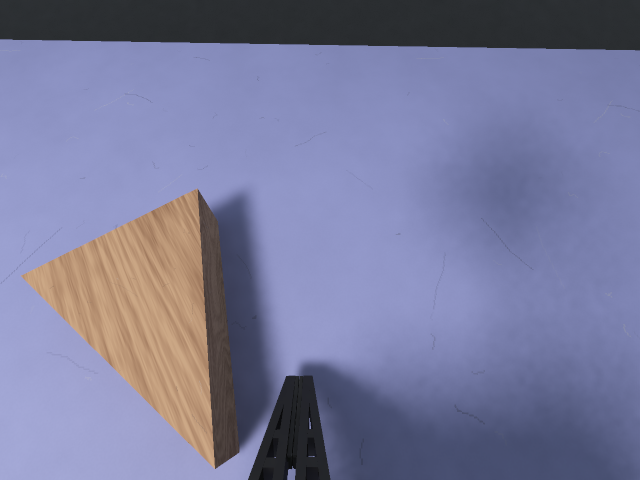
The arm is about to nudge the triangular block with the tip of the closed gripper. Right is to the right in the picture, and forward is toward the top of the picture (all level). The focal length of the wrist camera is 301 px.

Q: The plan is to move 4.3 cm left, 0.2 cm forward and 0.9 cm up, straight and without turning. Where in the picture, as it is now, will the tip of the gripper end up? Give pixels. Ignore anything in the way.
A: (186, 373)

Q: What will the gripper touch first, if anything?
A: The triangular block

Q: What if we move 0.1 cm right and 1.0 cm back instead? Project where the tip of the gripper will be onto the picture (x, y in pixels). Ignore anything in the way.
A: (302, 408)

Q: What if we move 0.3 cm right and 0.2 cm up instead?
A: (307, 380)
